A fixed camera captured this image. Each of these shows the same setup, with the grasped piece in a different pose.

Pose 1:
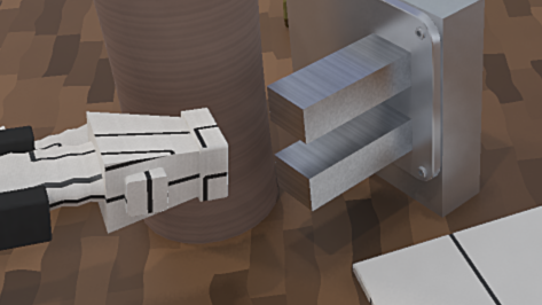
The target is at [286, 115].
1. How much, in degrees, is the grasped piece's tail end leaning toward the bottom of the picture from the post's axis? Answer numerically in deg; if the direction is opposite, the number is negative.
-18
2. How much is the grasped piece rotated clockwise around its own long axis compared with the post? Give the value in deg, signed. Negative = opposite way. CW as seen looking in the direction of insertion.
-2
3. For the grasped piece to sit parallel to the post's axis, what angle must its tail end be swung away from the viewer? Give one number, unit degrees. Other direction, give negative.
-9
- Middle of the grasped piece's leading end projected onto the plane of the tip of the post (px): [286, 115]

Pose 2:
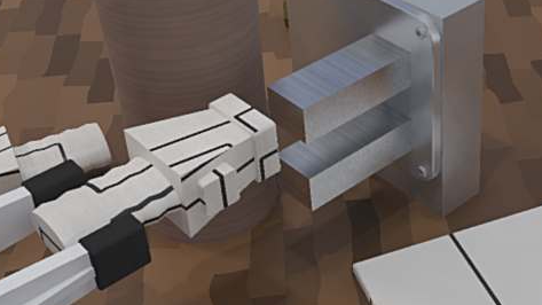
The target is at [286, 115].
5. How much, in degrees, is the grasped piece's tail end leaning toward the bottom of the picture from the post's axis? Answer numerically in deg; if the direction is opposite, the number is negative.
0
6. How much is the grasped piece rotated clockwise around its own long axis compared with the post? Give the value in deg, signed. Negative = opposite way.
0
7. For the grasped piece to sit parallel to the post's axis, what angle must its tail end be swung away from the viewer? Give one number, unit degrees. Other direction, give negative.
0
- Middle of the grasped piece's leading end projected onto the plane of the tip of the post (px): [286, 115]

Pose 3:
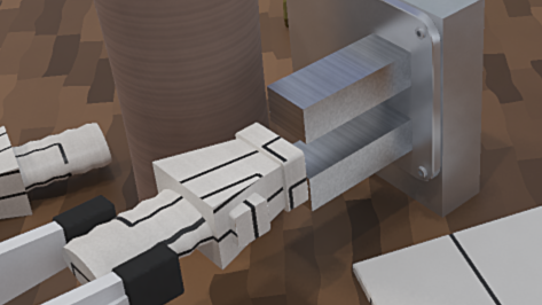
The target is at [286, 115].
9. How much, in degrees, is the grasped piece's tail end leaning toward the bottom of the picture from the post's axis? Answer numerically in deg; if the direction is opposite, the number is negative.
0
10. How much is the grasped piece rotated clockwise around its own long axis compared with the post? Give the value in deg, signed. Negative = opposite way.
-1
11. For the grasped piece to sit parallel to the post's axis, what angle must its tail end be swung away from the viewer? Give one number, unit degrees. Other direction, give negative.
1
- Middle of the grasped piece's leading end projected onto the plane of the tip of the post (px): [307, 146]

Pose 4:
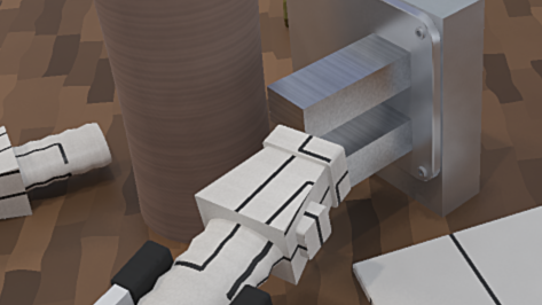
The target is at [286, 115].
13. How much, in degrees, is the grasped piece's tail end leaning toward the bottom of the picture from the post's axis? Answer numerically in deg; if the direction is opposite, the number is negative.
17
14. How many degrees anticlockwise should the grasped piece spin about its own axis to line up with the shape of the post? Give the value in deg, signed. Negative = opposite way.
2
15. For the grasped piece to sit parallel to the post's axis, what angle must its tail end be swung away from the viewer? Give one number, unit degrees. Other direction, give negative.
7
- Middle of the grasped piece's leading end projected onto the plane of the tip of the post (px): [330, 147]

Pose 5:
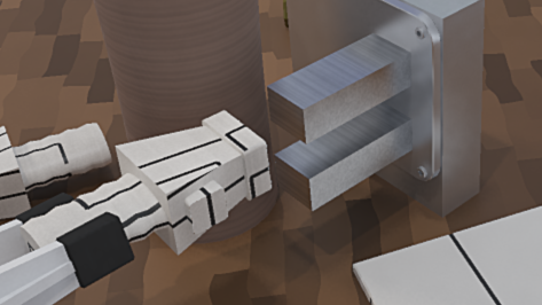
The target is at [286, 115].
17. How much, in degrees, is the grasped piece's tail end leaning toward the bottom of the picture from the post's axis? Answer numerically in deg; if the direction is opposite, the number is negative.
-2
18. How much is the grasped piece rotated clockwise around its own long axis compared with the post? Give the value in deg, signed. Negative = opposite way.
-1
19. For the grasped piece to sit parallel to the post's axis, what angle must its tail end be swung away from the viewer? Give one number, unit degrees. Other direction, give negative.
-2
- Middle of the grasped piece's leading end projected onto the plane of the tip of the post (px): [287, 127]

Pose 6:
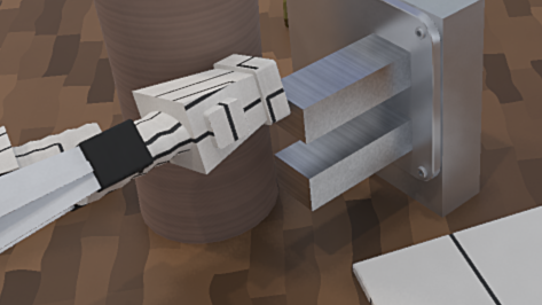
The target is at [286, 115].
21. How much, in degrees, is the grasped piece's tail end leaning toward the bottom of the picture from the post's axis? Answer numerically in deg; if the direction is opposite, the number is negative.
1
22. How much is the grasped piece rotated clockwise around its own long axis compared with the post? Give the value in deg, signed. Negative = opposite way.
-17
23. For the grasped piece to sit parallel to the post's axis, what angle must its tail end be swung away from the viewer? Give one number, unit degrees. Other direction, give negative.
2
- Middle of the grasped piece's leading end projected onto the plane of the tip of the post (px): [267, 80]

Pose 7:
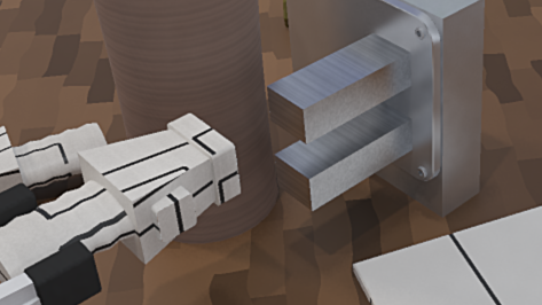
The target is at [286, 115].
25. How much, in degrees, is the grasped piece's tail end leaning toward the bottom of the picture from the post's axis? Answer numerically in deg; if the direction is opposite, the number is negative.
0
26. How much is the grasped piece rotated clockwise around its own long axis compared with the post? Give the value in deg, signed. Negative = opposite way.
0
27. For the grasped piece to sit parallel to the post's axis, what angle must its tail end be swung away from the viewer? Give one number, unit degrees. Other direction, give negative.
0
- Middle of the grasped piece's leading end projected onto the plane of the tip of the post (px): [286, 115]

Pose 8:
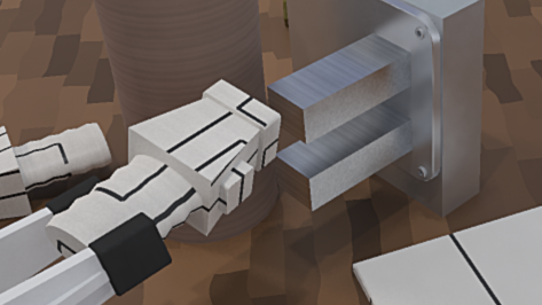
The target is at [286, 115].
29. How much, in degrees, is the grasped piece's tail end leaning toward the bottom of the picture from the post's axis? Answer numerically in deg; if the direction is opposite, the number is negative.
9
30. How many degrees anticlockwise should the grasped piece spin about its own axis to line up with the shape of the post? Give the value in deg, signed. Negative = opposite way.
14
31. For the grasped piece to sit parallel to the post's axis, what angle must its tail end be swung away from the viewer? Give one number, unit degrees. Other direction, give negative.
11
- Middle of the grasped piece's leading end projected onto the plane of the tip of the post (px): [284, 100]
